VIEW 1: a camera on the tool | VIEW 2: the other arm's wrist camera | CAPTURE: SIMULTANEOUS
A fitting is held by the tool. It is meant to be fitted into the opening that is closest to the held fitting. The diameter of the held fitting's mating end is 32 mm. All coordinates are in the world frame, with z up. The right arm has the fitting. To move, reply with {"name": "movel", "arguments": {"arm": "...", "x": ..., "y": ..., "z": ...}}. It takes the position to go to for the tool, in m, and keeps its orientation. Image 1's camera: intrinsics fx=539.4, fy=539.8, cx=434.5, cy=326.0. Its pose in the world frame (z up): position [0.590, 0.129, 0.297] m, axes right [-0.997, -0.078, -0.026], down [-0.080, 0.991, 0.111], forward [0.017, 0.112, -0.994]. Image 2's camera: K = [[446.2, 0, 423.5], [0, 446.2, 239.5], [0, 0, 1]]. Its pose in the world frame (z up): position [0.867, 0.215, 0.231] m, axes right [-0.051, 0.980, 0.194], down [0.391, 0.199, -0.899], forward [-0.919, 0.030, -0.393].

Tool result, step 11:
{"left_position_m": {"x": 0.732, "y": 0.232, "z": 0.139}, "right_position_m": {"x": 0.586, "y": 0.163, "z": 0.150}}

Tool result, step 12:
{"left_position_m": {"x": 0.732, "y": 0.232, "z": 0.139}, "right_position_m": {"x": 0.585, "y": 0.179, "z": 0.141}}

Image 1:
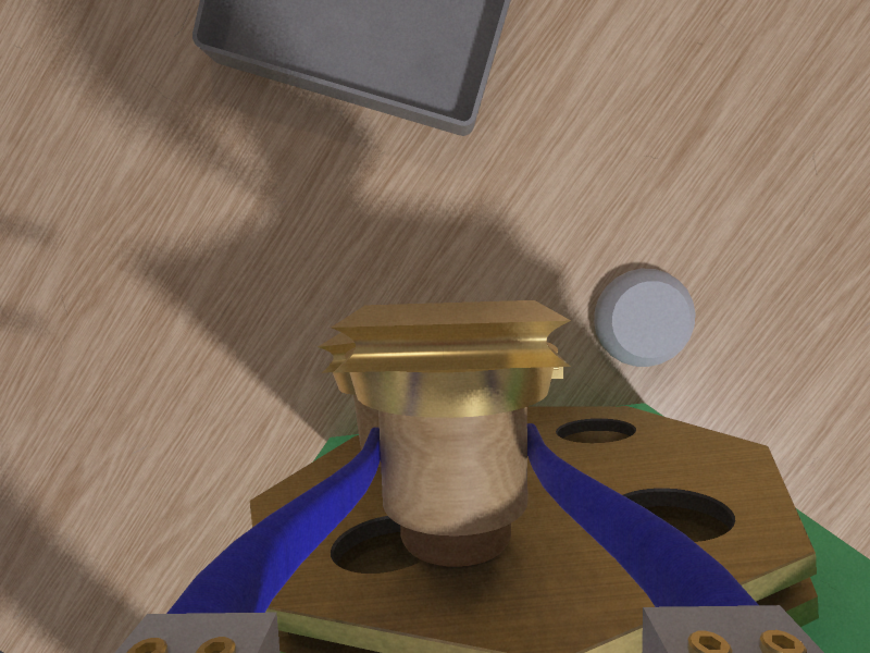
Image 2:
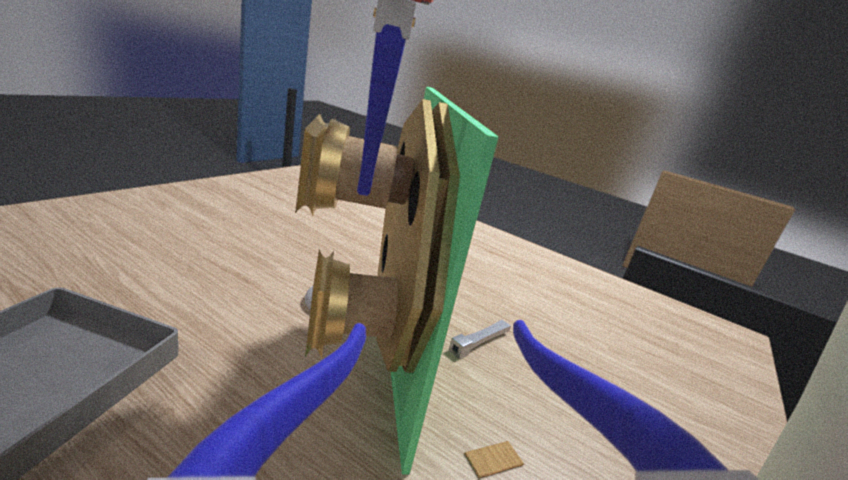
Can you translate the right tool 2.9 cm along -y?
{"name": "movel", "arguments": {"arm": "right", "x": 0.585, "y": 0.150, "z": 0.141}}
